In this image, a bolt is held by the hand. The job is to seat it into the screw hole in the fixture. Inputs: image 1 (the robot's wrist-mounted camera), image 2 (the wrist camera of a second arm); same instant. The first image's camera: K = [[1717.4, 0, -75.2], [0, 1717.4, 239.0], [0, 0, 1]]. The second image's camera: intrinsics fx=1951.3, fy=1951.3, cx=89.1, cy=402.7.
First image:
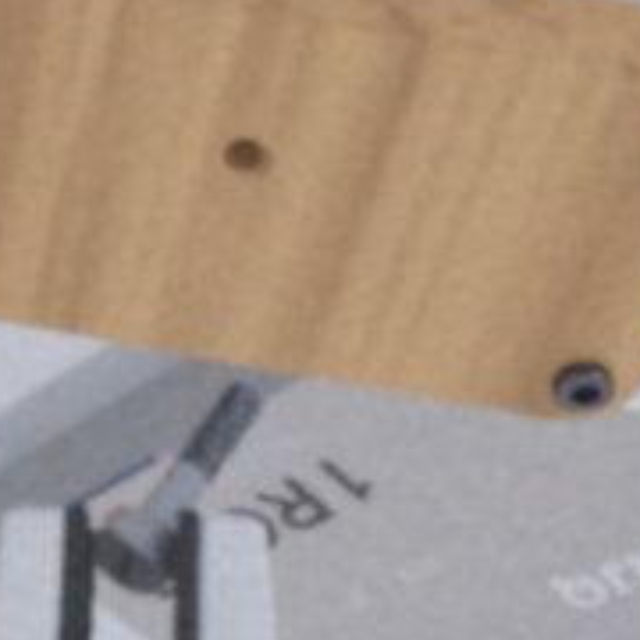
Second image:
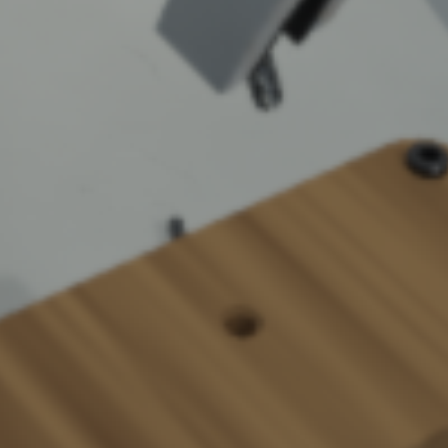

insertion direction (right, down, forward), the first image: [0.13, -0.64, 0.76]
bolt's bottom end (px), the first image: (246, 396)
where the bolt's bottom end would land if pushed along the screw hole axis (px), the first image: (244, 142)

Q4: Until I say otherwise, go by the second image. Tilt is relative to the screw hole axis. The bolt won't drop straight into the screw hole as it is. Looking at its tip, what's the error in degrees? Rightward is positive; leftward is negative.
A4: +12°

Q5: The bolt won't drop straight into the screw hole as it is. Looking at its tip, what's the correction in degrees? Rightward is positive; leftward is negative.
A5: -12°
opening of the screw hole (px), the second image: (241, 321)

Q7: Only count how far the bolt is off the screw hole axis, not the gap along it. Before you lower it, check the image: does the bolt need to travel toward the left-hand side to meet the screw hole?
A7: No

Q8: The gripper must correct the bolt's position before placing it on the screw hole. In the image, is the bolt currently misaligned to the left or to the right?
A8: To the left
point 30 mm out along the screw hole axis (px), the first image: (246, 420)

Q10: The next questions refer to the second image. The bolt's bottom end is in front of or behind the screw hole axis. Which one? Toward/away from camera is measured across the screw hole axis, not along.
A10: behind

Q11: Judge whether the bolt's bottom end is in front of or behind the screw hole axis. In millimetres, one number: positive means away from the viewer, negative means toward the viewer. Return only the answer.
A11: 0.9
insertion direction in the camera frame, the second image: [-0.07, 0.66, 0.74]
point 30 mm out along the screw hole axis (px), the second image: (283, 102)
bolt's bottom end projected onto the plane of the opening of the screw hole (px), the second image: (228, 313)
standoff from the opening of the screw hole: 29.5 mm

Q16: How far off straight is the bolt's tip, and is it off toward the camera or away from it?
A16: 25°, away from the camera

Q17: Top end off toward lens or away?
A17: toward
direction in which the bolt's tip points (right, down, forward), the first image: [0.57, -0.59, 0.58]
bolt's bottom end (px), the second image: (268, 98)
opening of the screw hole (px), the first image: (243, 160)

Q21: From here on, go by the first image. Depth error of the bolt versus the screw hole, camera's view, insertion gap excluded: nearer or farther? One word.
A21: nearer
